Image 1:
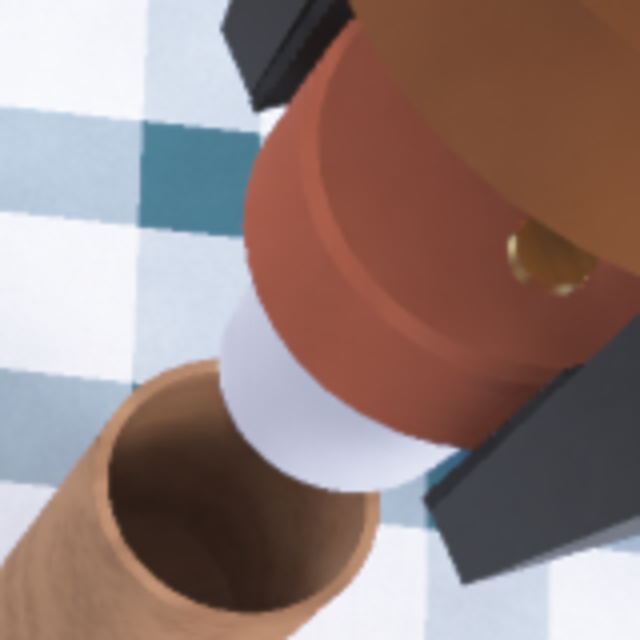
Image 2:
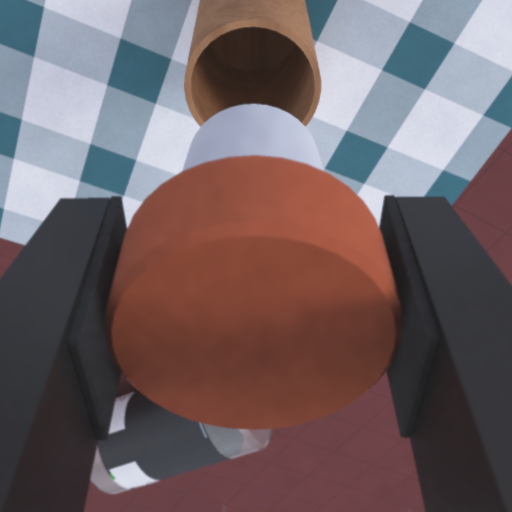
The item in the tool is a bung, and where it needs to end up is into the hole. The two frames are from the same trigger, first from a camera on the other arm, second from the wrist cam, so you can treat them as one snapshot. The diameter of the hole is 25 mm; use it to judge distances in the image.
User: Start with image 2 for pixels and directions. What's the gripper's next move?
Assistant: It's lined up and straight, so slide it straight in.
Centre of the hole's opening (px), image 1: [236, 490]
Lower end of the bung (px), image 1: [343, 375]
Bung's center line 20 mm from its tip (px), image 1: [433, 279]
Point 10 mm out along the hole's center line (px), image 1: [271, 453]
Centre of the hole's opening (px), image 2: [252, 89]
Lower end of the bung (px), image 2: [253, 164]
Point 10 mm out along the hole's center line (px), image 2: [252, 112]
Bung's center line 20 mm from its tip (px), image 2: [253, 239]
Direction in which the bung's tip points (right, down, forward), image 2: [-0.01, -0.65, 0.76]
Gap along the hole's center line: 29 mm
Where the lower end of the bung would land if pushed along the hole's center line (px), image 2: [252, 89]
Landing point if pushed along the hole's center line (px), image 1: [236, 490]

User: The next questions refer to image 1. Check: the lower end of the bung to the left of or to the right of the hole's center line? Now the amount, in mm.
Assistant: 0 mm
